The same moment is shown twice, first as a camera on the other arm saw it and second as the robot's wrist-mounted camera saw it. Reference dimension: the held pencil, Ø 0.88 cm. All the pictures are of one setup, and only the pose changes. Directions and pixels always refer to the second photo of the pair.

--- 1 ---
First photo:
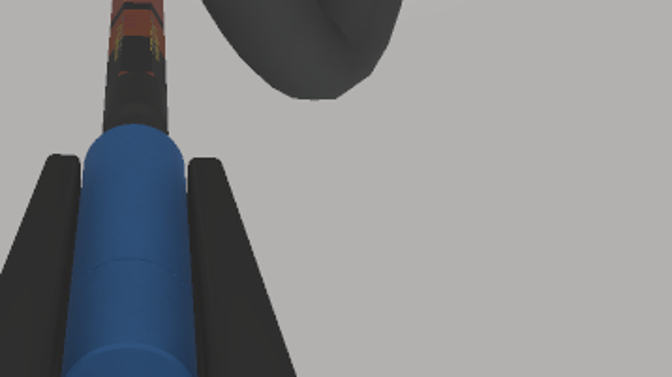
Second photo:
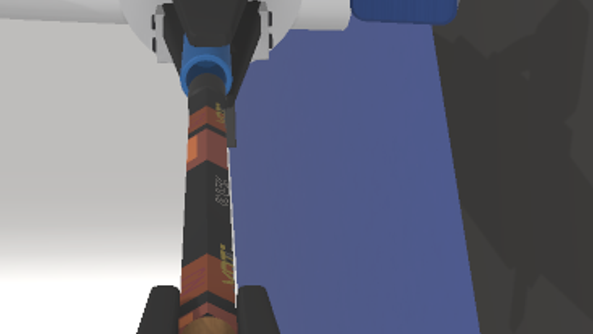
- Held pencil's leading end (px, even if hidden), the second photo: (207, 90)
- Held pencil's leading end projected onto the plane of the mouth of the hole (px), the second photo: (207, 79)
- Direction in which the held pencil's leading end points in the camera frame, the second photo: [-0.03, -0.24, 0.97]

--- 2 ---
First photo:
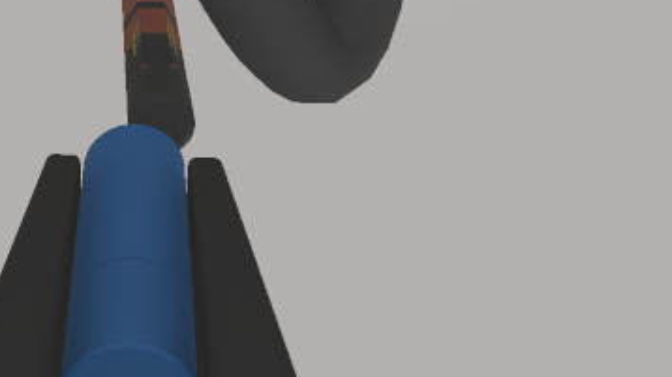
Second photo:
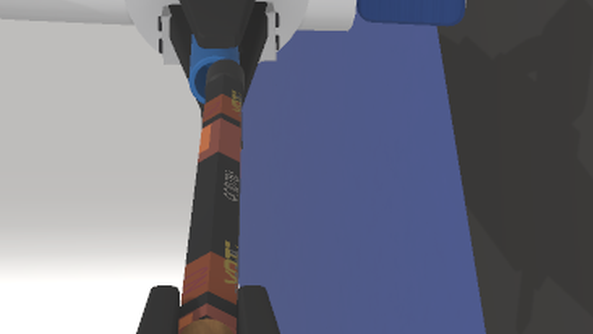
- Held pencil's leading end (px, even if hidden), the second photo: (225, 75)
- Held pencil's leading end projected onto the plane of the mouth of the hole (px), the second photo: (225, 67)
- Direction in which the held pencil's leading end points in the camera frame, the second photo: [0.01, -0.27, 0.96]

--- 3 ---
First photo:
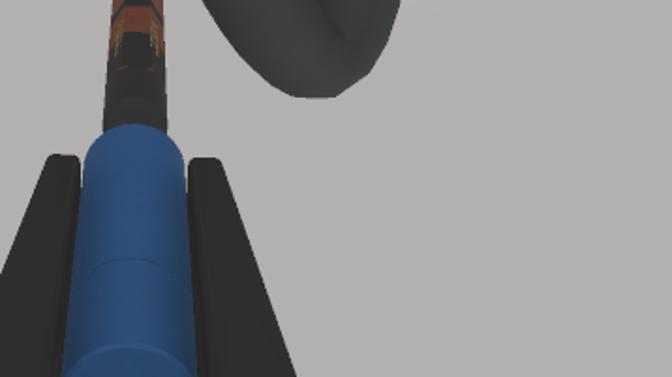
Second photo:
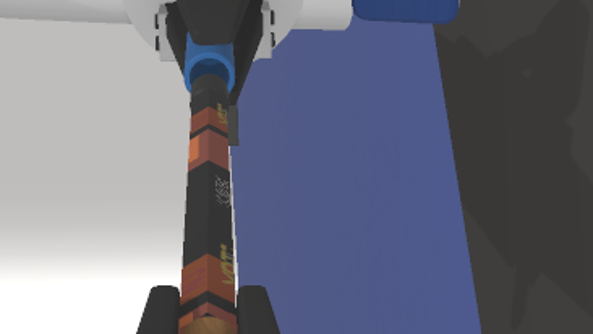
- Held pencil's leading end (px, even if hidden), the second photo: (209, 90)
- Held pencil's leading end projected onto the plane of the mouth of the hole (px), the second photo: (209, 77)
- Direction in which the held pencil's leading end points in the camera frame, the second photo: [-0.02, -0.23, 0.97]

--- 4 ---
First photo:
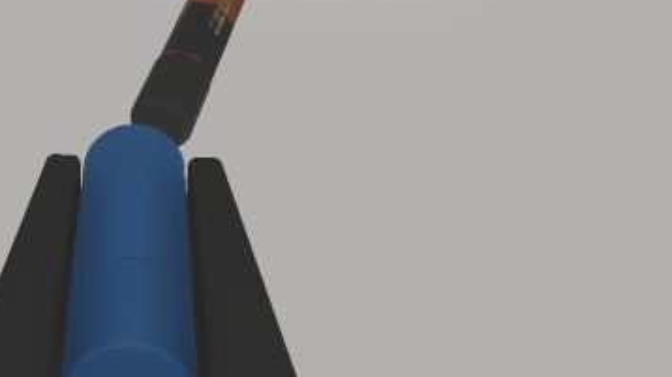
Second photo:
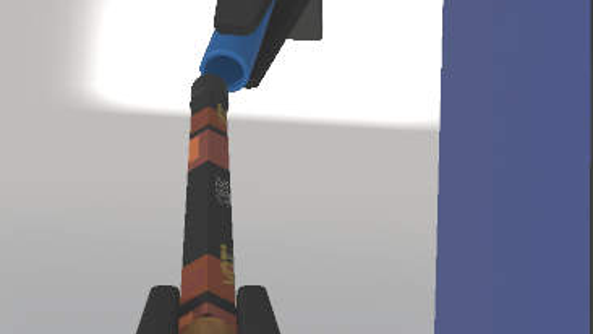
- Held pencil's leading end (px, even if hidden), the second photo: (209, 90)
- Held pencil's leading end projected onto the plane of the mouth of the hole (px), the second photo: (220, 61)
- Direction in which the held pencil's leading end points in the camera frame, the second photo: [-0.02, -0.23, 0.97]
